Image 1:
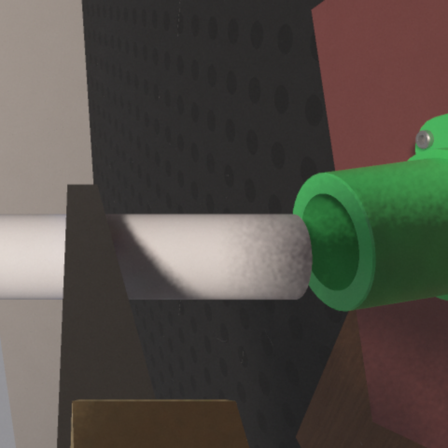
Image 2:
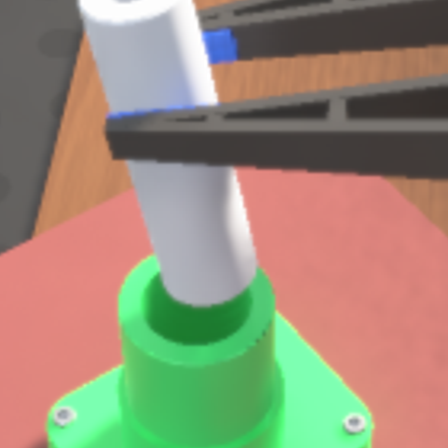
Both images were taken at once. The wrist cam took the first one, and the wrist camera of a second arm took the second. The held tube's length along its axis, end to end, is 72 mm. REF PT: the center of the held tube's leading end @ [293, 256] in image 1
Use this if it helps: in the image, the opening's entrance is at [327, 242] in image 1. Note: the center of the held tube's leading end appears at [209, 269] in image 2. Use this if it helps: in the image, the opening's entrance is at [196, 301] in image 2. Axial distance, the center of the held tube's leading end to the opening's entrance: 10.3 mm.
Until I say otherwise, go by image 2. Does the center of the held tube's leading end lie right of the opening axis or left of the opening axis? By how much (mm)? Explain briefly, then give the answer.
Tip at [209, 269], opening at [196, 301]
Gap along the axis ≈ 10.3 mm
Pushed straight in, it lands at [211, 302]
Its miss has a component of 14.9 px right
Scale that way ≈ 4.82 px/mm
Offset = 14.9 / 4.82 = 3.1 mm
=> Right, 3.1 mm
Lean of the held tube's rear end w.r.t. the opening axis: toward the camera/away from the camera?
Away
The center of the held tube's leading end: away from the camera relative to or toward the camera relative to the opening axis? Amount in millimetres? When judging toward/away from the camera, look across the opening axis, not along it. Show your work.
Image 2: tip at [209, 269], opening at [196, 301]
Image 1: tip at [293, 256], opening at [327, 242]
Let g be the gap along the axis, d the offset away from image 2's camera, and s the offset to the right in image 2
s ≈ 3.1 mm
In image 2 it looks 6.3 mm out along the axis: 0.64 g + 0.77 d - 0.01 s = 6.3
In image 1 it looks 7.7 mm out along the axis: 0.86 g - 0.31 d - 0.41 s = 7.7
Solving: g = 10.3 mm, d = -0.3 mm
=> Toward, 0.3 mm
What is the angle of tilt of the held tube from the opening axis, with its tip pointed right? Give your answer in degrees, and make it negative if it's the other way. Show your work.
Tip at [209, 269]
50 mm back along its center line: [157, 82]
If it were straight, that would be at [202, 89]
The difference has a component of 44.0 px left
At about 5.47 px/mm, that's 44.0 / 5.47 = 8.0 mm
Its rear end leans asin(8.0 / 50) = 9° that way, so its tip points right
=> 9
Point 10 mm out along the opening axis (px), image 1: [288, 248]
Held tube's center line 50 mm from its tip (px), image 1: [75, 256]
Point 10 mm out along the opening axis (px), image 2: [194, 270]
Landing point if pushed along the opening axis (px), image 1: [335, 250]
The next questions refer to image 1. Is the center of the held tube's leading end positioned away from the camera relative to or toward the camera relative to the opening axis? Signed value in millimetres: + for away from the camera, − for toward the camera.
-2.3
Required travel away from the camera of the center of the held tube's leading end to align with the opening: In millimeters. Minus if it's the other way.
2.3
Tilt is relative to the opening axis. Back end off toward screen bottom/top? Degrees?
Toward screen top, 9°
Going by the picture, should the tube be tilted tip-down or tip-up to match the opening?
tip-up
